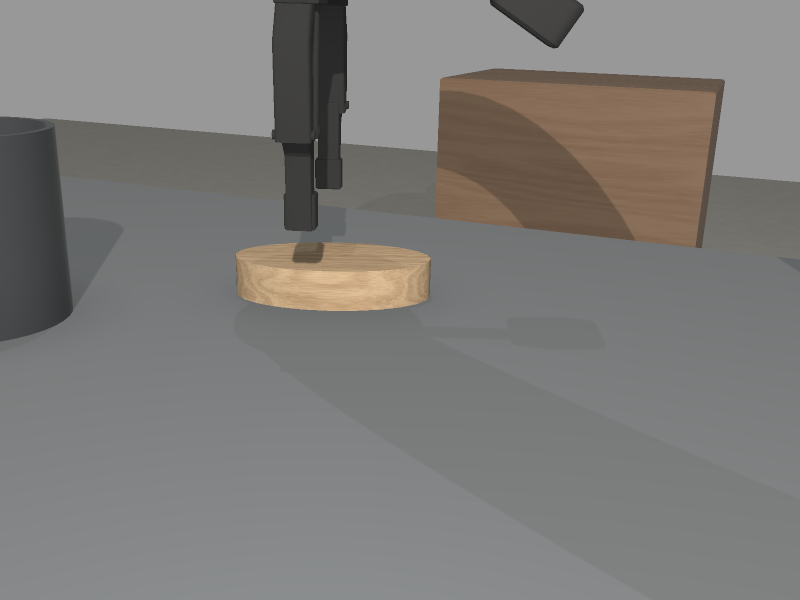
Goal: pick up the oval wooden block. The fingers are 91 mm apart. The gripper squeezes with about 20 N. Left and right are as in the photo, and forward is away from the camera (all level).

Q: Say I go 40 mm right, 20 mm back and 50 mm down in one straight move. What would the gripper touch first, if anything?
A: The oval wooden block
